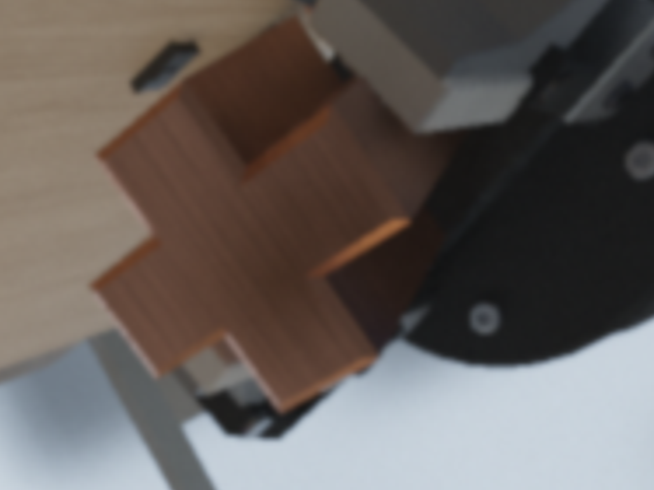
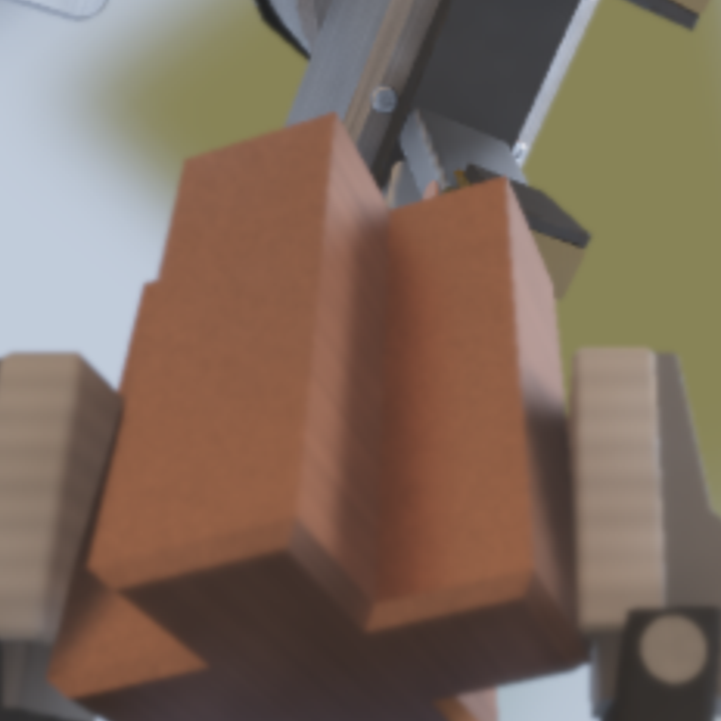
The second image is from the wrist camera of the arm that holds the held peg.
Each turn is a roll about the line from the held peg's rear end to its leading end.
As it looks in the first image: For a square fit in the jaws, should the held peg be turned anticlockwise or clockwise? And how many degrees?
18 degrees anticlockwise
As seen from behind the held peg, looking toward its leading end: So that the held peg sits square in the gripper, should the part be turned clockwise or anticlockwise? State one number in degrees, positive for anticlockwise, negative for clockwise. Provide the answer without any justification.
-18
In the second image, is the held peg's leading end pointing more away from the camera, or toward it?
Away
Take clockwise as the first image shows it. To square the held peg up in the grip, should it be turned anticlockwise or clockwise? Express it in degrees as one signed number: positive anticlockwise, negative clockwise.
18
